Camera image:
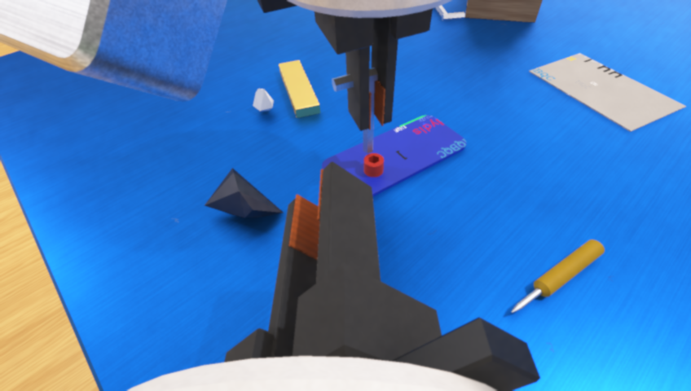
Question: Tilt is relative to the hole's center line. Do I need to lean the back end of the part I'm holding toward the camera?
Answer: No.
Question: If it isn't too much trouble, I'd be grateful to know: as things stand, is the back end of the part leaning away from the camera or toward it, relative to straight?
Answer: Toward
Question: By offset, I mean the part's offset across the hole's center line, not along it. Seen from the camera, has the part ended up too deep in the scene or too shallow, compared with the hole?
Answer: Too deep
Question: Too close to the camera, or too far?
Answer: Too far.
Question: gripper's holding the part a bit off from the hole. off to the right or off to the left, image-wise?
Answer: to the left
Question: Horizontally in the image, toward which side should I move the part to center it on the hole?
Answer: The right.
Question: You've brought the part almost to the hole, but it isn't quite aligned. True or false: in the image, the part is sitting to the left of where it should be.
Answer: True
